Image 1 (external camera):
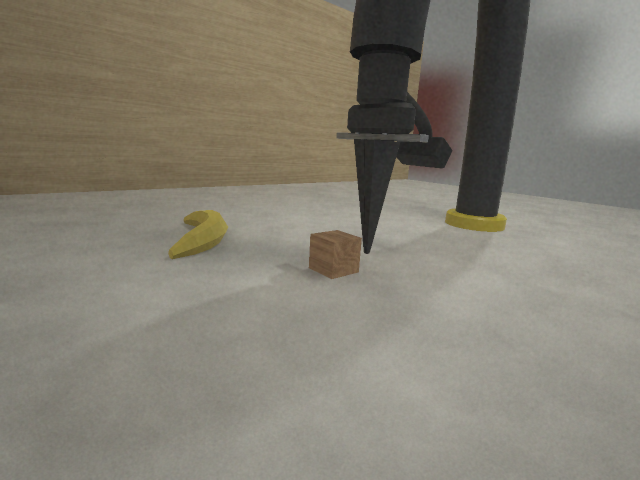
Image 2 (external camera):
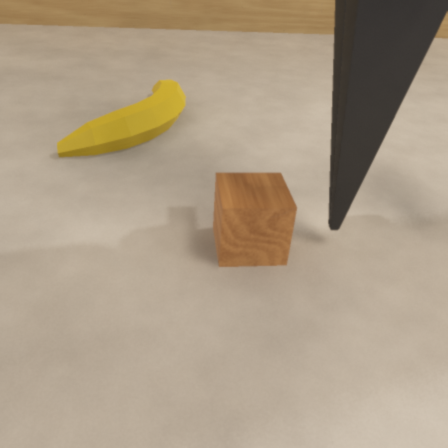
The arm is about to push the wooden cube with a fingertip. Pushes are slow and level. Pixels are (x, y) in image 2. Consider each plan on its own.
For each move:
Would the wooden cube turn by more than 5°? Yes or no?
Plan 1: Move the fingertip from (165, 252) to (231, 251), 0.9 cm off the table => Yes
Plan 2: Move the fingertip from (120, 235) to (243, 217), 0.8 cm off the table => Yes
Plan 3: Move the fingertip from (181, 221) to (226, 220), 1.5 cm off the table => No
